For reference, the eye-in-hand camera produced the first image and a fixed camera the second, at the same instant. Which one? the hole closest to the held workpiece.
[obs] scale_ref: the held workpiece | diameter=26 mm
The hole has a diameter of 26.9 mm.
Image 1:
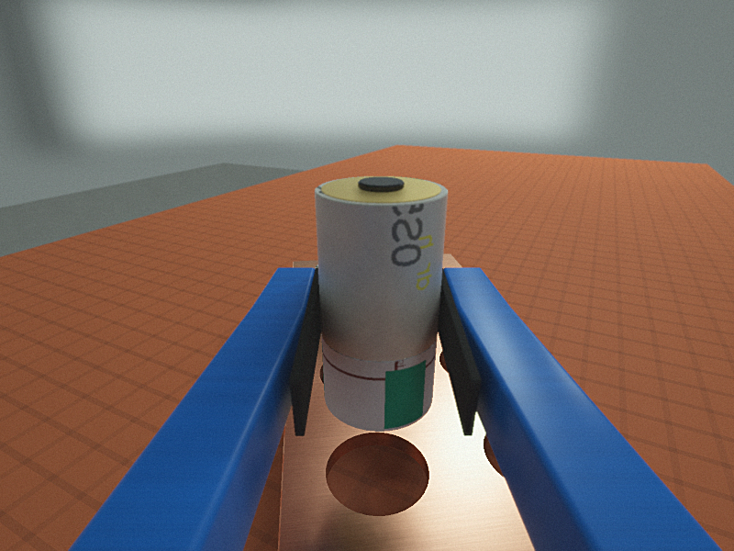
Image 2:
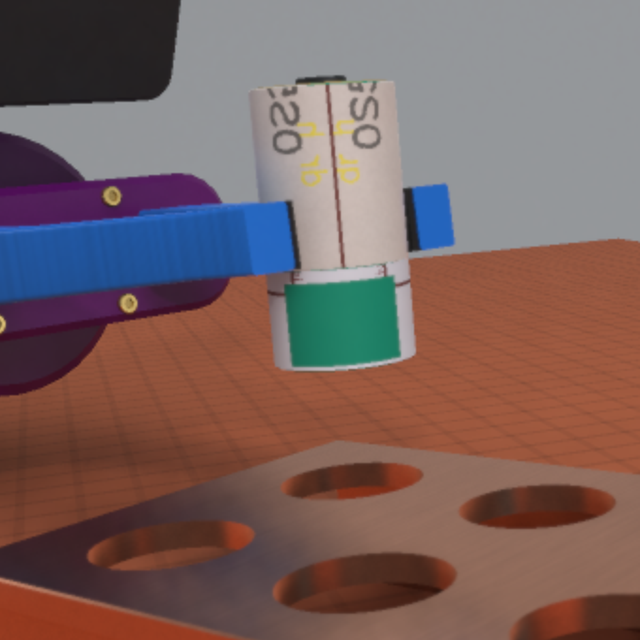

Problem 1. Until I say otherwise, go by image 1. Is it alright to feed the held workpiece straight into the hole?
Not yet. Move the held workpiece 1.4 mm towards the camera. Then guide it straight in.
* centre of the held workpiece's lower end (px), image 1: [378, 393]
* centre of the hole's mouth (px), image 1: [377, 469]
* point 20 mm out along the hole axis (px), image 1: [378, 408]
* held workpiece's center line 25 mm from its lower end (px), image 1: [379, 301]
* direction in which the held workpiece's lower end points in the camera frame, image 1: [0.00, 0.92, 0.40]
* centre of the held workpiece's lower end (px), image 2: [345, 359]
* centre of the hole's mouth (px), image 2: [352, 480]
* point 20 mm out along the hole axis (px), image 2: [342, 376]
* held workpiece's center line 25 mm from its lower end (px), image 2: [333, 224]
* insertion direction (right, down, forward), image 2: [0.07, 0.98, 0.17]
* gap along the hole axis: 23.2 mm
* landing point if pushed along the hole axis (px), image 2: [356, 481]
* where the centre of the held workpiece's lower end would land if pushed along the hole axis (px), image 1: [377, 465]

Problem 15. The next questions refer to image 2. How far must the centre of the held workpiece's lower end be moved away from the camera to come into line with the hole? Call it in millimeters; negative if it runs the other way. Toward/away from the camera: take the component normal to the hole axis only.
1.1
